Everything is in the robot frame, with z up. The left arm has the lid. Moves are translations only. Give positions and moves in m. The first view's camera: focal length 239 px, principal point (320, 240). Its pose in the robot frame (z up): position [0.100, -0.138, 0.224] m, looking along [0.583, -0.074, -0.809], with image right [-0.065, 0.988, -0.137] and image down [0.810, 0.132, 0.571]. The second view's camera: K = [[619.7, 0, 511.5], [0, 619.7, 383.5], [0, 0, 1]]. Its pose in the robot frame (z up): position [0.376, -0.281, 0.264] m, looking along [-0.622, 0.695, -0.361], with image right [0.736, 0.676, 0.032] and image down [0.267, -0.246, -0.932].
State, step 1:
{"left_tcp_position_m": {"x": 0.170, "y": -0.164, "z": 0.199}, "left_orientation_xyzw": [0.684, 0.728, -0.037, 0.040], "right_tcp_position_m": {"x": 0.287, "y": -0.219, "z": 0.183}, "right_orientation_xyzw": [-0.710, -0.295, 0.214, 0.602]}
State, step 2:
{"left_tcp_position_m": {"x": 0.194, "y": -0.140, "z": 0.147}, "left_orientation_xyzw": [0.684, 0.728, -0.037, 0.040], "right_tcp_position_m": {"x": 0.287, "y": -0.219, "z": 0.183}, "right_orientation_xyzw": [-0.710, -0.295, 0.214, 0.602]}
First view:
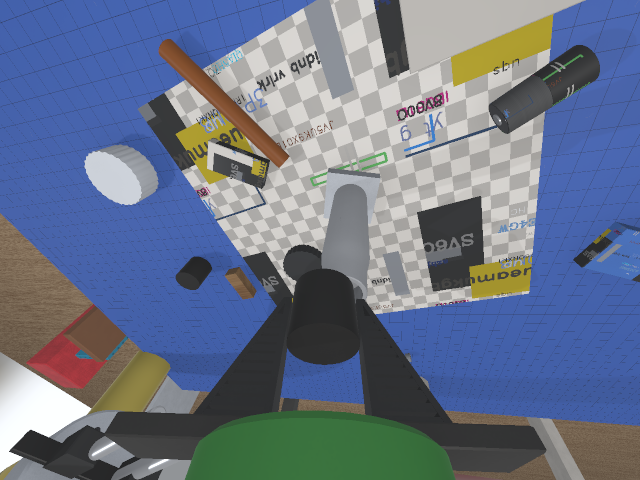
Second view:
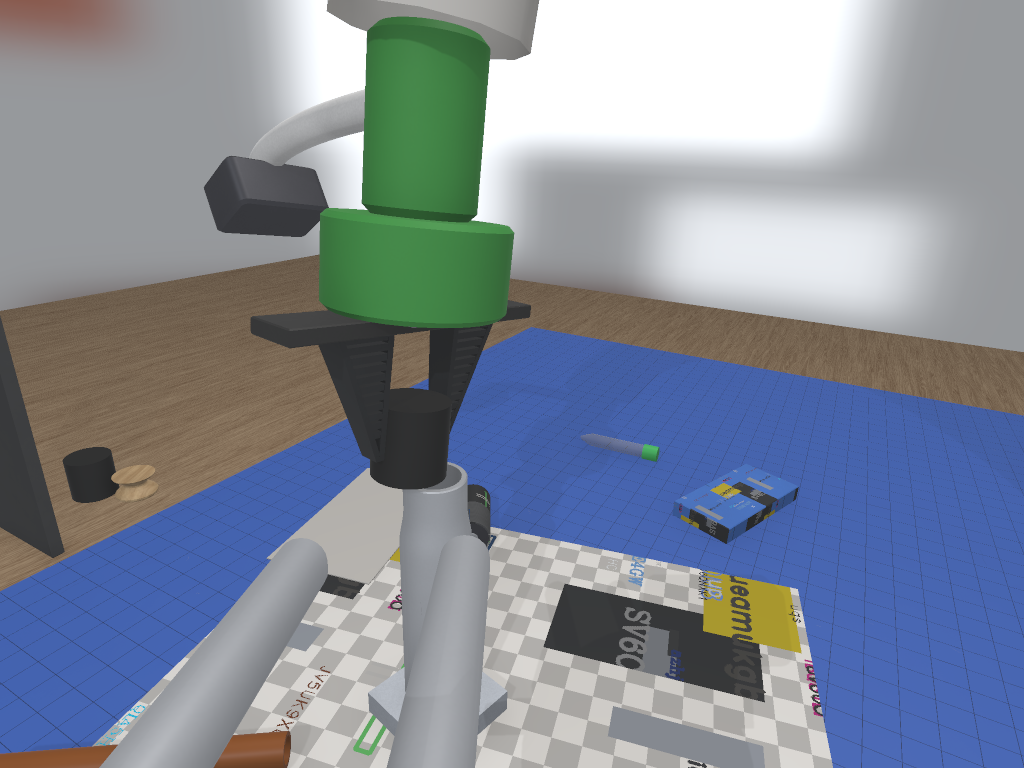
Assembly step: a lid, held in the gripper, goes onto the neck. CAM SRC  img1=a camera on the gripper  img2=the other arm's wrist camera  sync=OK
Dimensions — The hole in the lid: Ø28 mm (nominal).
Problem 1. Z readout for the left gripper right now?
0.147
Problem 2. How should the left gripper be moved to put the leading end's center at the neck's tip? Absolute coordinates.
{"x": 0.199, "y": -0.130, "z": 0.144}
